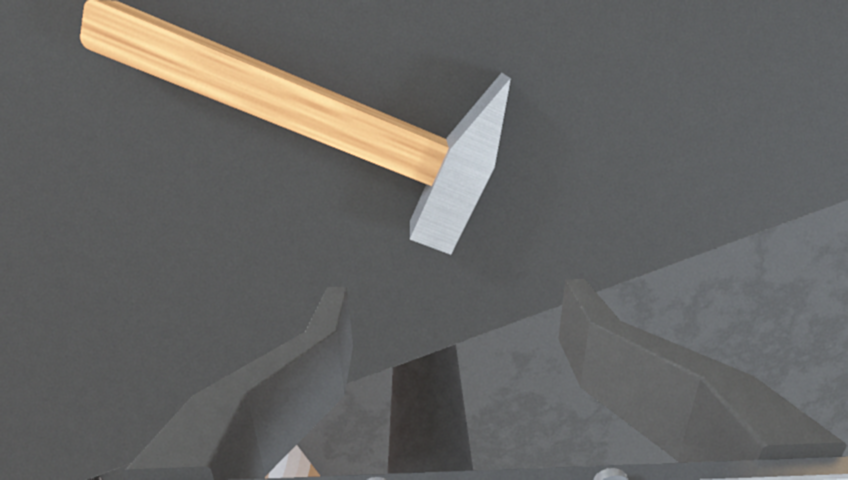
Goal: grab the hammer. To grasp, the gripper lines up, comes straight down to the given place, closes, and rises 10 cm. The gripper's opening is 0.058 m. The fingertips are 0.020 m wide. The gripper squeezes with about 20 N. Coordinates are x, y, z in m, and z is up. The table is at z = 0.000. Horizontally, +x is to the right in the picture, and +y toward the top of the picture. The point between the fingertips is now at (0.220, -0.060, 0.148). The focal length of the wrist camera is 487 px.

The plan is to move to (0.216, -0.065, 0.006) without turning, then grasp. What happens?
A finger hits the hammer on the way in.

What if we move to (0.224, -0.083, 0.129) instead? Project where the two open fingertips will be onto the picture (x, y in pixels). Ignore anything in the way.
(374, 341) and (550, 335)

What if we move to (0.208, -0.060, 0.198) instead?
(255, 475) and (576, 463)

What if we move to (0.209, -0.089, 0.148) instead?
(318, 400) and (513, 393)

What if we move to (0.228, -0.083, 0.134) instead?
(386, 352) and (567, 346)
